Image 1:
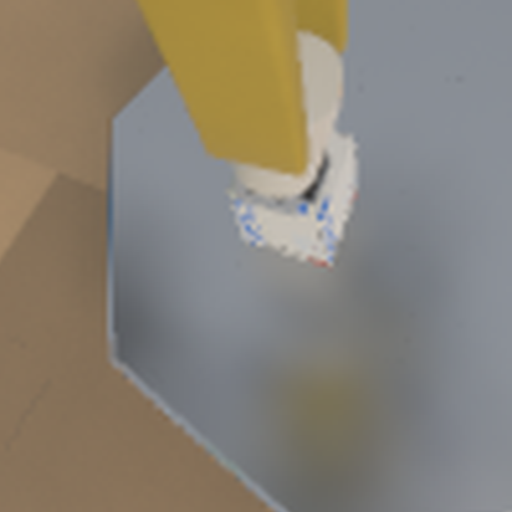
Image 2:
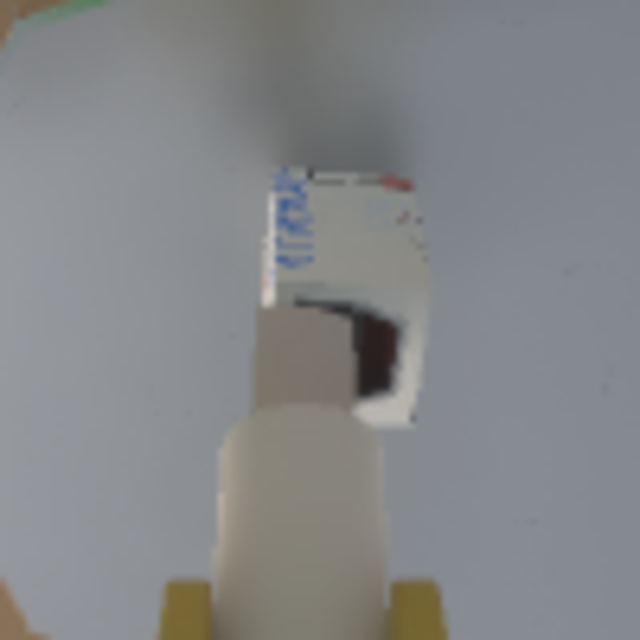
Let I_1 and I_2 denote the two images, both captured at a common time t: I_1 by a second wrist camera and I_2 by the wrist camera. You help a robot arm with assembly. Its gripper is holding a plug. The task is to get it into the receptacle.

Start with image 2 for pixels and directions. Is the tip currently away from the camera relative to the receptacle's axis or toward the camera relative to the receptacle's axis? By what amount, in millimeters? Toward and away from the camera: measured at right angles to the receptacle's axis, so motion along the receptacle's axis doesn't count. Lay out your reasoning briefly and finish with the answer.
Image 2: tip at (303, 344), receptacle at (345, 355)
Image 1: tip at (271, 181), receptacle at (291, 163)
Let g be the gap along the axis, d the offset away from image 2's camera, and s the offset to the right in image 2
s ≈ -3.2 mm
In image 2 it looks -1.2 mm out along the axis: 0.53 g + 0.85 d + 0.02 s = -1.2
In image 1 it looks -1.8 mm out along the axis: 0.38 g - 0.34 d + 0.86 s = -1.8
Solving: g = 0.8 mm, d = -1.9 mm
So: Toward, 1.9 mm

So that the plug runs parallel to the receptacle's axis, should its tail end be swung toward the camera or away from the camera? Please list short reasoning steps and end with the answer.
Tip at (303, 344)
20 mm back along its center line: (301, 534)
If it were straight, that would be at (311, 499)
The difference has a component of 37.4 px away from the camera
At about 11.65 px/mm, that's 37.4 / 11.65 = 3.2 mm
Its tail end leans asin(3.2 / 20) = 9° that way, so its tip points toward the camera
So: Toward

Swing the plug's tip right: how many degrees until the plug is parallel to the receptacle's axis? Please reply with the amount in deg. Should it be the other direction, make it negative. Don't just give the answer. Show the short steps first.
Tip at (303, 344)
20 mm back along its center line: (301, 534)
If it were straight, that would be at (311, 499)
The difference has a component of 12.3 px left
At about 14.77 px/mm, that's 12.3 / 14.77 = 0.8 mm
Its tail end leans asin(0.8 / 20) = 2° that way, so its tip points right
So: -2

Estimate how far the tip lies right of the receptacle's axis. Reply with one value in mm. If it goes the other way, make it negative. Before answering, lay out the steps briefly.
Tip at (303, 344), receptacle at (345, 355)
Gap along the axis ≈ 0.9 mm
Pushed straight in, it lands at (303, 338)
Its miss has a component of 41.0 px left
Scale that way ≈ 12.86 px/mm
Offset = 41.0 / 12.86 = 3.2 mm
So: -3.2

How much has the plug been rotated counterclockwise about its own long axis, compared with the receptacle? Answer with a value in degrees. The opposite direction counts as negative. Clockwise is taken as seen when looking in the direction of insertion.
4

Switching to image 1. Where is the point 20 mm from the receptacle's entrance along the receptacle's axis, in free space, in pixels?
(278, 97)

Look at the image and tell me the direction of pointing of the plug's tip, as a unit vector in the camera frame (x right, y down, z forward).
[-0.17, 0.10, 0.98]

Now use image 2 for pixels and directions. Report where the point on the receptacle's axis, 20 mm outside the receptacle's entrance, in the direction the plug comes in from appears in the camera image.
(359, 510)

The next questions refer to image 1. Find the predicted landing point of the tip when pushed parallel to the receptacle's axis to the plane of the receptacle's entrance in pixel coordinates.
(272, 184)
